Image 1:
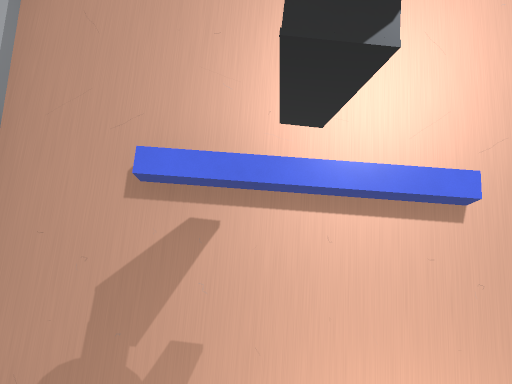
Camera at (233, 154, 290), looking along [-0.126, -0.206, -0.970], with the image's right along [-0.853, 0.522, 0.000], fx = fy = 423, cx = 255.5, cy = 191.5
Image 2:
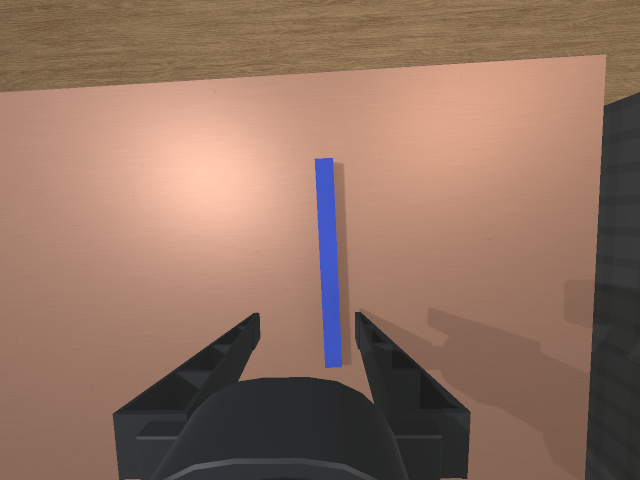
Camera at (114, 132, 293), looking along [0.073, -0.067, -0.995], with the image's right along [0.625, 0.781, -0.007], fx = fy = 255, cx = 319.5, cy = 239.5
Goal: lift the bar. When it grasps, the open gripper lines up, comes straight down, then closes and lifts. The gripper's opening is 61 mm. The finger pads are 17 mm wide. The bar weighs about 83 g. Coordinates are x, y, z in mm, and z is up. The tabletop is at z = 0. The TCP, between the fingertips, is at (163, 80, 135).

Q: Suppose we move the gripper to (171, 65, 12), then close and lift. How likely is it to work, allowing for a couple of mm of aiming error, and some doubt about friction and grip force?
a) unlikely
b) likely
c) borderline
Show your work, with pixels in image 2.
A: Open fingertips: (280, 291) and (334, 291)
Their height above the table: 12 mm
Way in: a finger hits the bar at (335, 286).
Answer: a

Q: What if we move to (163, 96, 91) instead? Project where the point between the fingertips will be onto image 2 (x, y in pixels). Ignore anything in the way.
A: (325, 290)

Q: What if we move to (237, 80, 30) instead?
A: (356, 334)

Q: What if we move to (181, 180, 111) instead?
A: (433, 245)

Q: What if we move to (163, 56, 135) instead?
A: (278, 347)

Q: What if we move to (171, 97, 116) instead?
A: (333, 307)

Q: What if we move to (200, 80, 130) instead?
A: (342, 363)

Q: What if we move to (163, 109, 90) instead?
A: (337, 280)

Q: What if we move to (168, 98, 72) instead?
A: (330, 286)
